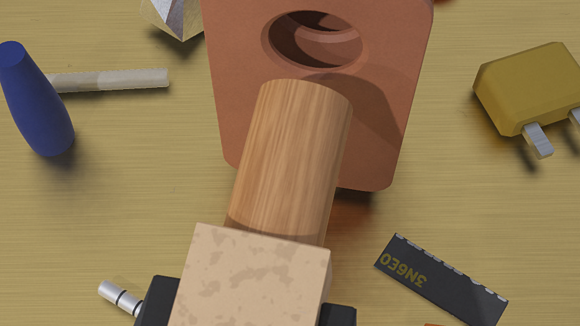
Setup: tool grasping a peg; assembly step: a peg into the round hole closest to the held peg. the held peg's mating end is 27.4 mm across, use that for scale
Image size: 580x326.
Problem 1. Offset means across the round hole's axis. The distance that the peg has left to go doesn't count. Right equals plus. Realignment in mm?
-1 mm
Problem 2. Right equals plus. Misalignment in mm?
1 mm
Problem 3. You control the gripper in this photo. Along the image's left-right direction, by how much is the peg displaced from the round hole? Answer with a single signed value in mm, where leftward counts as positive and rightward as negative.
-1 mm
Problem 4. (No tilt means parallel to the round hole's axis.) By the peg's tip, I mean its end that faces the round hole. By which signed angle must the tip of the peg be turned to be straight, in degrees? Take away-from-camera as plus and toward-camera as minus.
+11°
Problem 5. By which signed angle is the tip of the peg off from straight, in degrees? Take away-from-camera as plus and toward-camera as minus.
-11°
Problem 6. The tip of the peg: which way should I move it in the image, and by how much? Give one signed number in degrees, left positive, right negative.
2°
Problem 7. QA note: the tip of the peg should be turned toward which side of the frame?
Left
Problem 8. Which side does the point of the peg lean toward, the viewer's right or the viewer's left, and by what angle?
The viewer's right, 2°
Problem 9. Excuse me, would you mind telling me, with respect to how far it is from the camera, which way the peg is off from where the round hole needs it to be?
Too far from the camera
